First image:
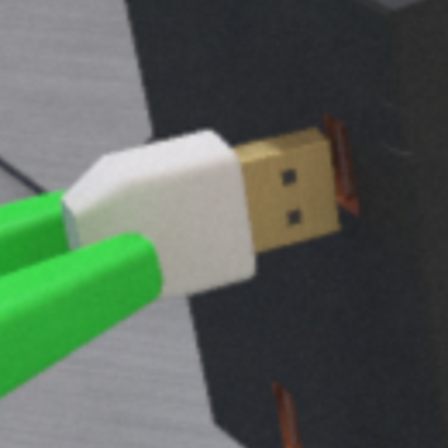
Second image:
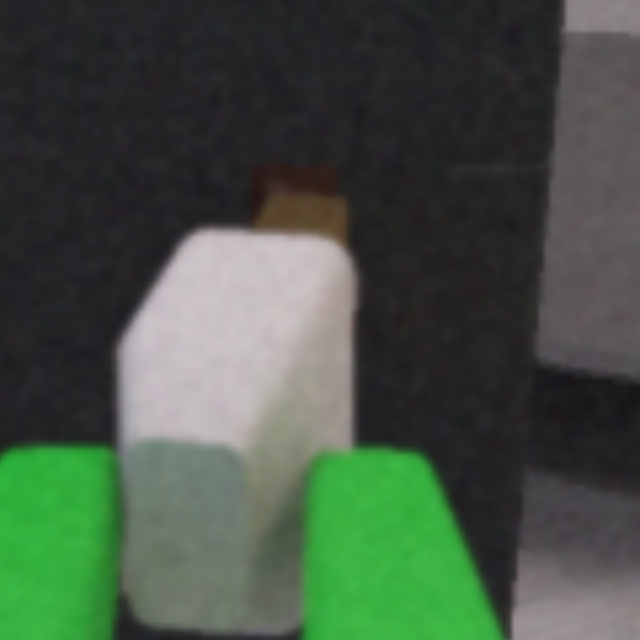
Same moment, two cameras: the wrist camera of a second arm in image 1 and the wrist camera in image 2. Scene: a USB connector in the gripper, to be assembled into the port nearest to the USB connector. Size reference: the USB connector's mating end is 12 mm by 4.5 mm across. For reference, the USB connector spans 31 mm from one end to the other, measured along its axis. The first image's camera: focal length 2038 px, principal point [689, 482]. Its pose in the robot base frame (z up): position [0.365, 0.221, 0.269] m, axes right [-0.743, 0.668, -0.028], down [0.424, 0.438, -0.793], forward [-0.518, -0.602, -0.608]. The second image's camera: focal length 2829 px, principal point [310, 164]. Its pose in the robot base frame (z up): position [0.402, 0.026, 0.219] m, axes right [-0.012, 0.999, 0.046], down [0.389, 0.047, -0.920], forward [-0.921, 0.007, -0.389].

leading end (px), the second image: [308, 290]

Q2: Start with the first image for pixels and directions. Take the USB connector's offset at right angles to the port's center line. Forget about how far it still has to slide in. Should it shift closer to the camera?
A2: No

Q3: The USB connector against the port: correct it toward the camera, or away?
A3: away

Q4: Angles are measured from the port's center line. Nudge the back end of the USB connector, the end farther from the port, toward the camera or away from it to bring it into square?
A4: Toward the camera

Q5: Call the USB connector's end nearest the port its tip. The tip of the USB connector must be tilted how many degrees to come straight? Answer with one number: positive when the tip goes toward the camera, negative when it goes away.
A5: -7°
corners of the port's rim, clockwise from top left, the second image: [251, 162], [338, 166], [327, 359], [243, 356]
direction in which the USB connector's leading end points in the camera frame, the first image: [0.85, -0.30, 0.43]
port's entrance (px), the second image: [290, 262]
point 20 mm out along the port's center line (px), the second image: [283, 423]

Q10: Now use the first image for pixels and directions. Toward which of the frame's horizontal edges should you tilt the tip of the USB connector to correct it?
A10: Toward the top edge
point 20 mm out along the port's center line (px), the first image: [199, 223]

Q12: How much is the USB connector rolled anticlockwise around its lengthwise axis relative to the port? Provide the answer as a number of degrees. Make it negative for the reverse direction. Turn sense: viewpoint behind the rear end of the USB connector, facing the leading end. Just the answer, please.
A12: +3

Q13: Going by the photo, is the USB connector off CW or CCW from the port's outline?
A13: It's off 3° CCW.
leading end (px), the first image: [328, 179]
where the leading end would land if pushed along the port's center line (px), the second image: [309, 270]
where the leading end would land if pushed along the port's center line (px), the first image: [347, 171]
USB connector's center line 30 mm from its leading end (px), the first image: [86, 241]
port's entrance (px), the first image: [341, 164]
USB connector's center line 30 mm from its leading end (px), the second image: [193, 523]
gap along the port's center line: 3 mm
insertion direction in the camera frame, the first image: [0.74, -0.42, 0.52]

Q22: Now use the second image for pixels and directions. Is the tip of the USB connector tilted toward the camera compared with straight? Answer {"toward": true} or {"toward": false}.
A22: {"toward": false}

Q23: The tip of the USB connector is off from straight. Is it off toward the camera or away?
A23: away
